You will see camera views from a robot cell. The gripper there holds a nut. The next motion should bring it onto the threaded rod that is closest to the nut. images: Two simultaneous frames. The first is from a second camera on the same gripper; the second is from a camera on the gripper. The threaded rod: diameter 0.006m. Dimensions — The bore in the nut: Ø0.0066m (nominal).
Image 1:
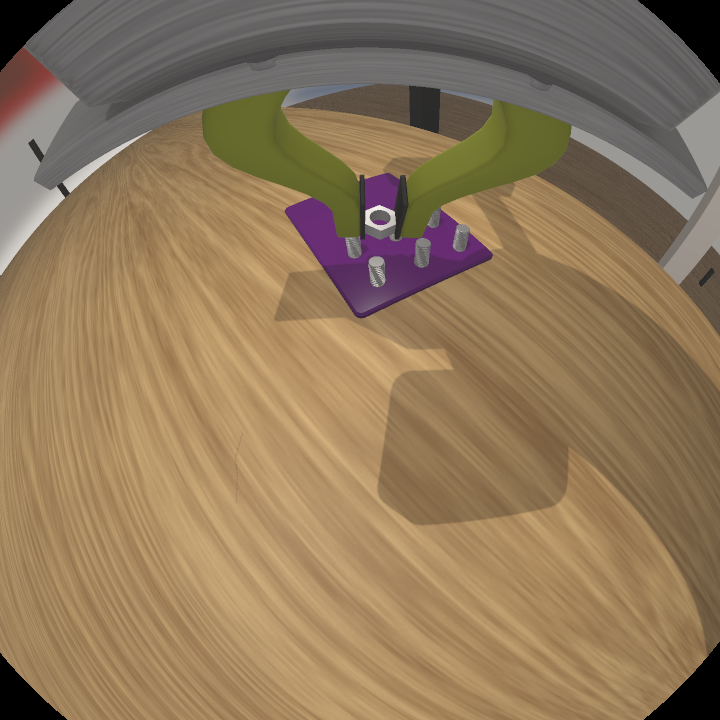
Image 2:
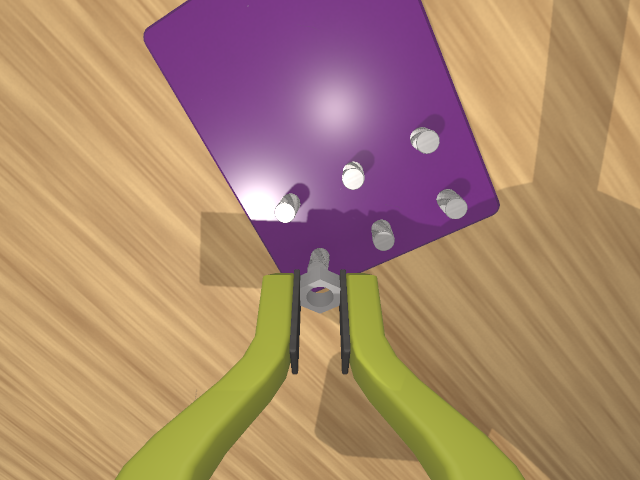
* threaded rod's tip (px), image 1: (376, 261)
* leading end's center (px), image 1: (379, 227)
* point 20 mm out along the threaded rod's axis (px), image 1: (373, 216)
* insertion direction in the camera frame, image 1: [0.10, 0.43, 0.89]
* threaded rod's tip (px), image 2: (317, 271)
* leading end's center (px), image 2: (319, 283)
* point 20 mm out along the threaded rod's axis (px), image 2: (310, 305)
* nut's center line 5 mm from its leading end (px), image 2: (320, 296)
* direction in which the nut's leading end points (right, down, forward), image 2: [-0.01, -0.56, 0.83]
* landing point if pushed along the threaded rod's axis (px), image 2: (323, 262)
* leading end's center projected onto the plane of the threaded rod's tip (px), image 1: (380, 256)
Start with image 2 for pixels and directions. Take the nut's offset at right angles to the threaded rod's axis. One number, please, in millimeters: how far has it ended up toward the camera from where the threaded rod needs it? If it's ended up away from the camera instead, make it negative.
+3.0 mm
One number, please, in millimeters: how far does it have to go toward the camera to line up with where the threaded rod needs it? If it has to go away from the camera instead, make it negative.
-3.0 mm
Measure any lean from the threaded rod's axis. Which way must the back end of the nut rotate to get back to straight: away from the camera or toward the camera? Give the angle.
Toward the camera, 13°
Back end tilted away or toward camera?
away
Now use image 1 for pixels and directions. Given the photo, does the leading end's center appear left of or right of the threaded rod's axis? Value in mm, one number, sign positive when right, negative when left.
+1.7
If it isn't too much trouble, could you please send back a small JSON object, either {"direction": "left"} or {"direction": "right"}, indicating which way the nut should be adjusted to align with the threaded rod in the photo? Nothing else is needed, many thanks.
{"direction": "left"}
